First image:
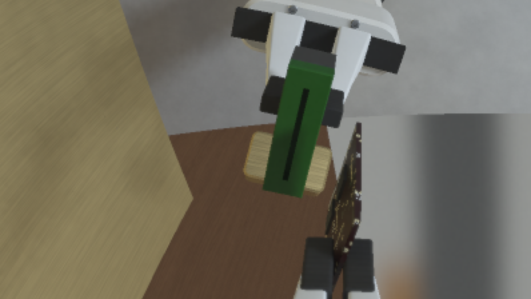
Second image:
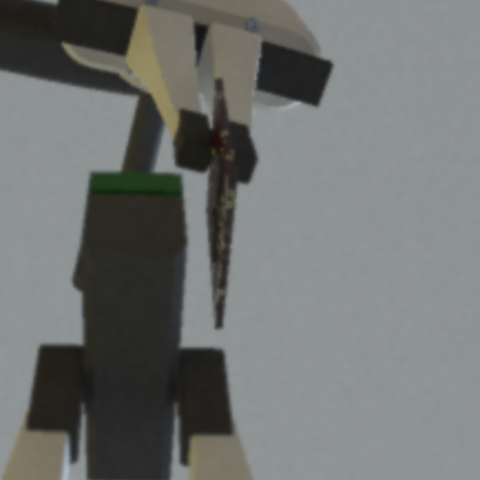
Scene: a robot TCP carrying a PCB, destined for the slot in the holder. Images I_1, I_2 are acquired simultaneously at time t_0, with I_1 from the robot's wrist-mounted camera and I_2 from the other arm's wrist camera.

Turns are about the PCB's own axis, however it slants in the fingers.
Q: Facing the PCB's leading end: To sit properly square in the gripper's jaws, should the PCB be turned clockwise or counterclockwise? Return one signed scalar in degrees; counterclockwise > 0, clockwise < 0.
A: -13
